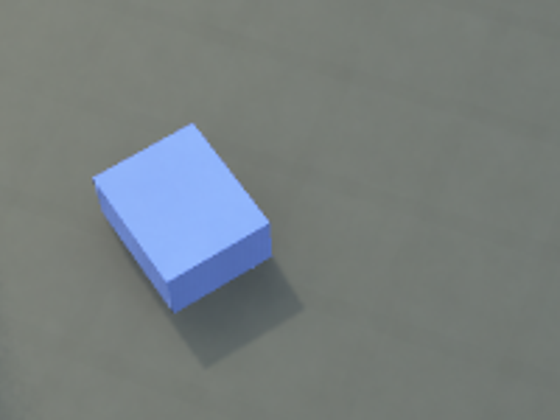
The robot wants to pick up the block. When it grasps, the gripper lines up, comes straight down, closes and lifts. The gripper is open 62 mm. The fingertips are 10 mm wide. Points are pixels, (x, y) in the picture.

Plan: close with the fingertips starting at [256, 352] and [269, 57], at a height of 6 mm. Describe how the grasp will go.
A finger catches its edge, and pushes it aside.
